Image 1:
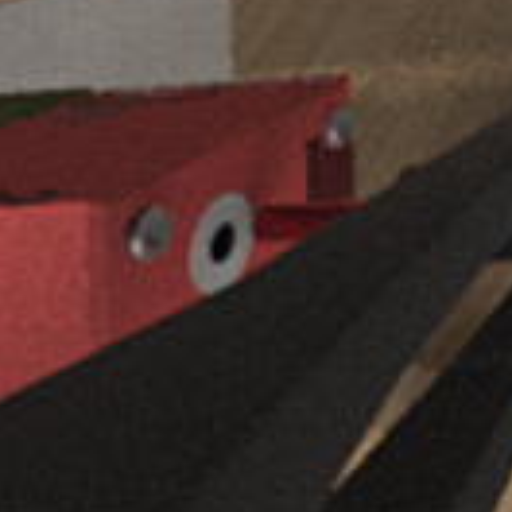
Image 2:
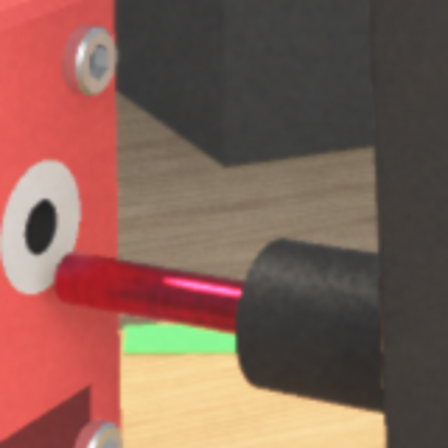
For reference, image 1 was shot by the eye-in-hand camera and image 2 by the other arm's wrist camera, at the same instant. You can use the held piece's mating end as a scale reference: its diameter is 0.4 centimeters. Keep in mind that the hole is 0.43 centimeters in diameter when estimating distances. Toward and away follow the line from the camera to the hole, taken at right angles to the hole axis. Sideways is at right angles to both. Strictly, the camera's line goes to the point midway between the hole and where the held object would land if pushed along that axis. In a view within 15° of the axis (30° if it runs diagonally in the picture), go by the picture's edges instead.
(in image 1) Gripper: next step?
Tilt the held piece's back end 2.4° farther from the camera, pivoting on its tip. Move the held piece 1.7 mm down in the image and 3.4 mm closer to the camera. Then slide it straight in.
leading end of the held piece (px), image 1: (259, 224)
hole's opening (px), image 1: (222, 243)
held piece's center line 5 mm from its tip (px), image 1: (300, 222)
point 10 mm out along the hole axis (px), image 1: (309, 236)
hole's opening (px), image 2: (40, 227)
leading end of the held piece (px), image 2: (63, 276)
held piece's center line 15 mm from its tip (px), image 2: (236, 307)
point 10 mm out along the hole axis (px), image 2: (153, 251)
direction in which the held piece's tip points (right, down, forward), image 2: [-0.83, -0.13, 0.54]
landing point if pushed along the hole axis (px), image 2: (45, 272)
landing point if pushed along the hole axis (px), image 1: (244, 225)
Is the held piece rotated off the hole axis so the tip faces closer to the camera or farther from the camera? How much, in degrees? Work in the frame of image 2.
0.7° farther
